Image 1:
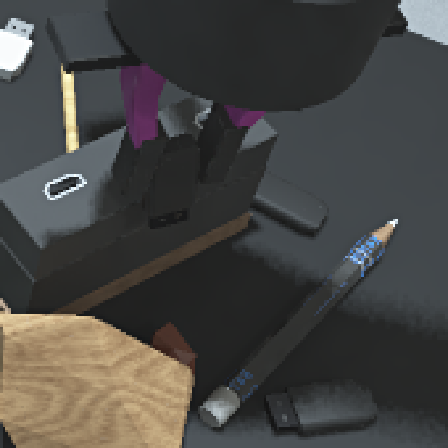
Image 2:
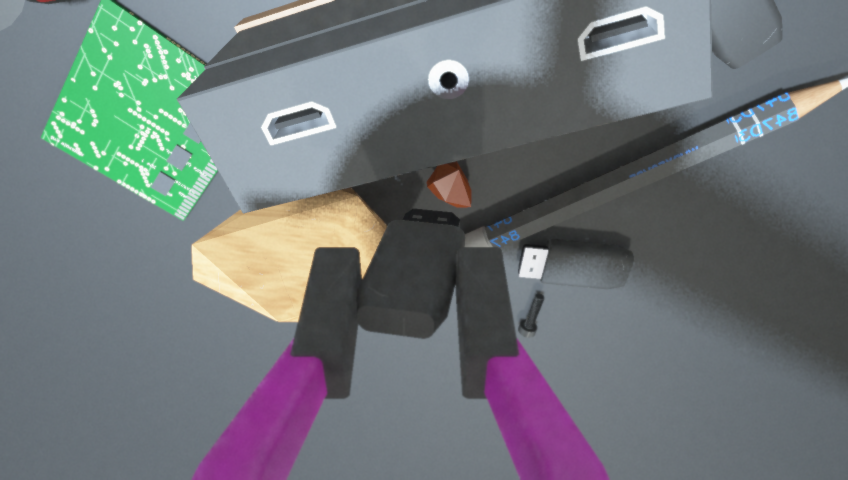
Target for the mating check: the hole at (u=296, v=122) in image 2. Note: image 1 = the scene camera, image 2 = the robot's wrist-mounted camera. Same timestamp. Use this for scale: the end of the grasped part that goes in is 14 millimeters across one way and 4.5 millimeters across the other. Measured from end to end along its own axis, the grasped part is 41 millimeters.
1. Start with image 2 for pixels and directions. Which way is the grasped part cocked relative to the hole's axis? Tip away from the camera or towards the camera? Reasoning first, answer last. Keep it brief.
If it were straight, the grasped part would be seen about 34° from end-on
It's seen about 31° from end-on
Its back end leans 34 - 31 = 3° towards the camera, so its tip points away from the camera
Final answer: away
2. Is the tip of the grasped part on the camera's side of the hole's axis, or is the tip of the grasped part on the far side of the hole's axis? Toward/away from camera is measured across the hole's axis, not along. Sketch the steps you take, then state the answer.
Image 2: tip at (432, 217), hole at (296, 122)
Image 1: tip at (167, 221), hole at (64, 185)
Let g be the gap along the axis, d the offset away from image 2's camera, and s the offset to the right in image 2
s ≈ 36.9 mm
In image 2 it looks 4.6 mm out along the axis: 0.48 g + 0.84 d - 0.24 s = 4.6
In image 1 it looks -3.9 mm out along the axis: 0.65 g - 0.74 d + 0.18 s = -3.9
Solving: g = 1.2 mm, d = 15.3 mm
Final answer: far side
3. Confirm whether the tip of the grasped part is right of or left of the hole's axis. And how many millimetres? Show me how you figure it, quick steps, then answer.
Tip at (432, 217), hole at (296, 122)
Gap along the axis ≈ 1.1 mm
Pushed straight in, it lands at (432, 215)
Its miss has a component of 154.4 px right
Scale that way ≈ 4.18 px/mm
Offset = 154.4 / 4.18 = 36.9 mm
Final answer: right, 36.9 mm
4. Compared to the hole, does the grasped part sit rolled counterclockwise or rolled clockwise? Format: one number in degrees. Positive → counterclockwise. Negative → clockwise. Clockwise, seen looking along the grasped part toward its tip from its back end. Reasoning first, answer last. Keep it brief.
Across its tip, its midline runs from (405, 214) to (460, 220)
Matched to the hole, that would run from (406, 221) to (459, 213)
So it's rolled about 17° clockwise
Final answer: -17
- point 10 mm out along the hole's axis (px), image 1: (68, 168)
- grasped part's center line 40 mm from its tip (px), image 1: (173, 146)
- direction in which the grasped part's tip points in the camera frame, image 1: [0.07, 0.64, 0.76]
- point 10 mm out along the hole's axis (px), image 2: (286, 142)
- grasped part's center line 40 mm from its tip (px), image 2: (396, 318)
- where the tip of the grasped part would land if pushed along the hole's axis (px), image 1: (166, 222)
